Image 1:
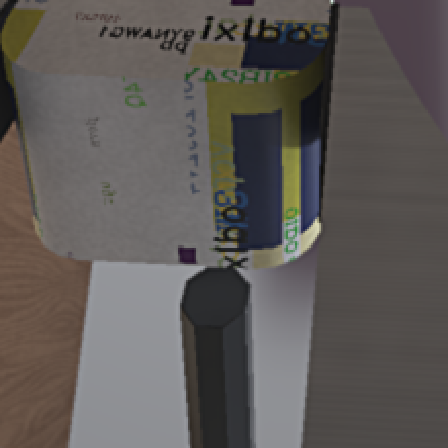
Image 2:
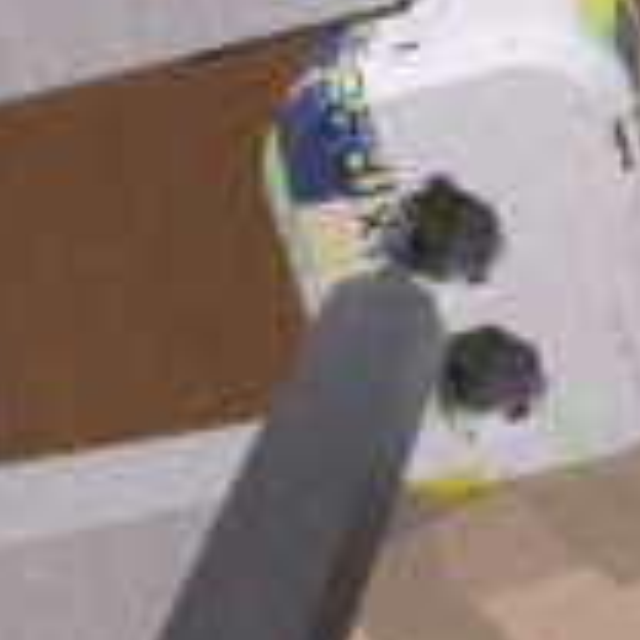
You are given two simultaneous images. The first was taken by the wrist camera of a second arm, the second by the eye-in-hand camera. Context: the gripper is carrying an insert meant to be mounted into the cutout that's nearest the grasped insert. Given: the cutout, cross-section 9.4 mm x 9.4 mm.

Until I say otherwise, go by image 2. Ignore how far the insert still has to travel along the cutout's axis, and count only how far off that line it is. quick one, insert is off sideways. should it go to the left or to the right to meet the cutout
to the right
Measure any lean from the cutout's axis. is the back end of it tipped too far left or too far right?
left
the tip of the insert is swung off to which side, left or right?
right
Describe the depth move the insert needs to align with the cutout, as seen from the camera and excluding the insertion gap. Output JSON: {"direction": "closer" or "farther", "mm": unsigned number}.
{"direction": "closer", "mm": 2.0}
